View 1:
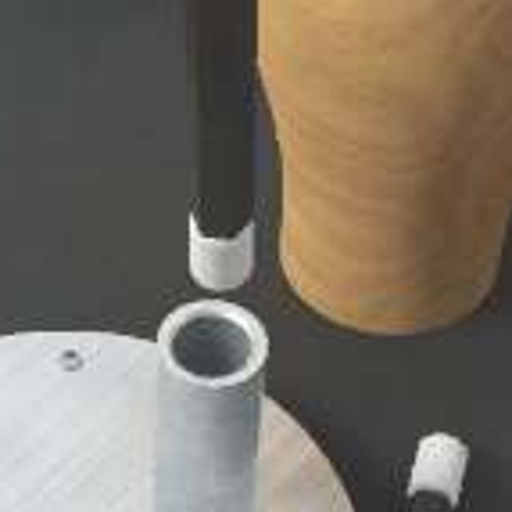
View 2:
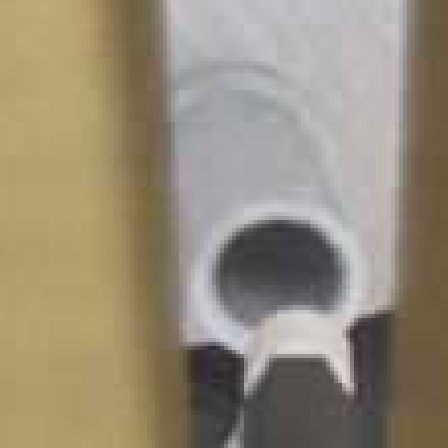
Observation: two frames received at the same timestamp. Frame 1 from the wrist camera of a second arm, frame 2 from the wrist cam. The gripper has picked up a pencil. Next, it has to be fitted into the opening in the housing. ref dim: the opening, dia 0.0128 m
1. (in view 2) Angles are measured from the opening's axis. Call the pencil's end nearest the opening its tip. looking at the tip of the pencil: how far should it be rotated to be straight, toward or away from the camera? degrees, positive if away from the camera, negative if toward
-6.6°

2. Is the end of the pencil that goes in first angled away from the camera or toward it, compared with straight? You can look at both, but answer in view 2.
away

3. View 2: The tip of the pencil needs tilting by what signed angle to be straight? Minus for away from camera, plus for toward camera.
+6.6°

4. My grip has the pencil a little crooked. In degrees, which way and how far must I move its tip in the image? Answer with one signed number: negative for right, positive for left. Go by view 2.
5.3°

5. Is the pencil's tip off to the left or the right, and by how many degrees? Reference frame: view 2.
The right, 5.3°

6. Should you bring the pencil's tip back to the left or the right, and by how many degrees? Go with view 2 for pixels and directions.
The left, 5.3°
